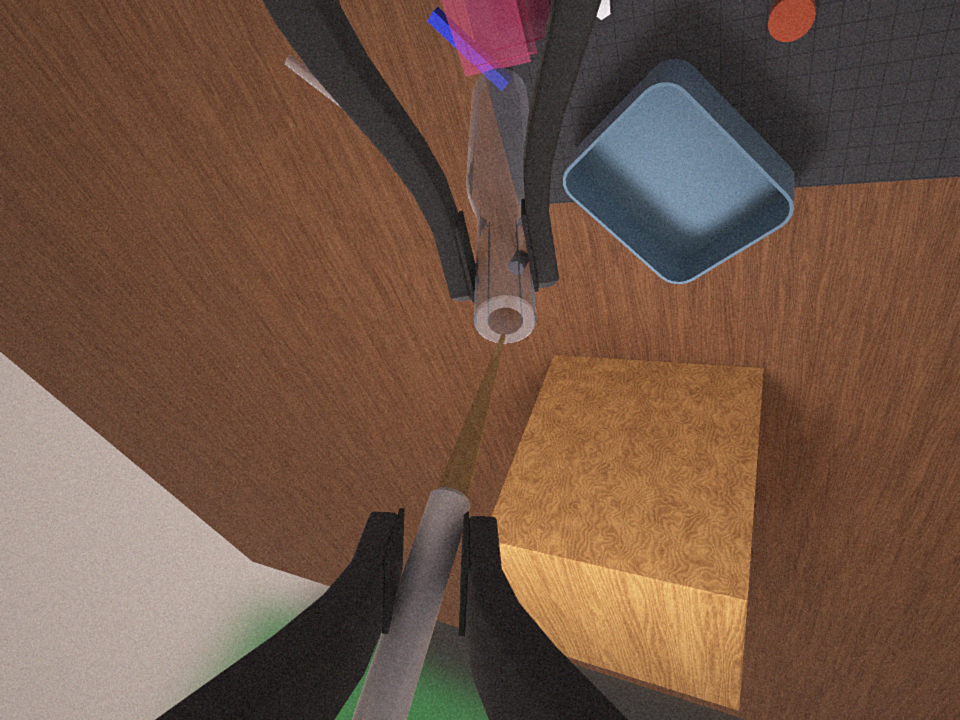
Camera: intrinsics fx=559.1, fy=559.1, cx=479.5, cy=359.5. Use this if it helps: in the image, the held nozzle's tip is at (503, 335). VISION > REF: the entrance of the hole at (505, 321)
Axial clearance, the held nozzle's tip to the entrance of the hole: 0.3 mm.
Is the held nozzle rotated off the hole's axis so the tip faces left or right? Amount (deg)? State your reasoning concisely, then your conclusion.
Tip at (503, 335)
50 mm back along its center line: (433, 553)
If it were straight, that would be at (507, 545)
The difference has a component of 77.5 px left
At about 6.0 px/mm, that's 77.5 / 6.0 = 12.9 mm
Its rear end leans asin(12.9 / 50) = 15° that way, so its tip points right
Final answer: 15 degrees right
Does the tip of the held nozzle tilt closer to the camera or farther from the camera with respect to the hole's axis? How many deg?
8 degrees closer
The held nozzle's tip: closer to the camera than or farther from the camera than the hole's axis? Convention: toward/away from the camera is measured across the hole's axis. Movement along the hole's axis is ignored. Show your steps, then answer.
Tip at (503, 335), hole at (505, 321)
Gap along the axis ≈ 0.3 mm
Pushed straight in, it lands at (503, 334)
Its miss has a component of 13.4 px farther from the camera
Scale that way ≈ 3.39 px/mm
Offset = 13.4 / 3.39 = 4.0 mm
Final answer: Farther
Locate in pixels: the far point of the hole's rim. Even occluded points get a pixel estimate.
(505, 334)
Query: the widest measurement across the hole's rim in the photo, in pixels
36
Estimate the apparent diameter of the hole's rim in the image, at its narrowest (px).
27
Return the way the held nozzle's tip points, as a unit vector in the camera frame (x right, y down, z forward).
[0.27, -0.77, 0.57]
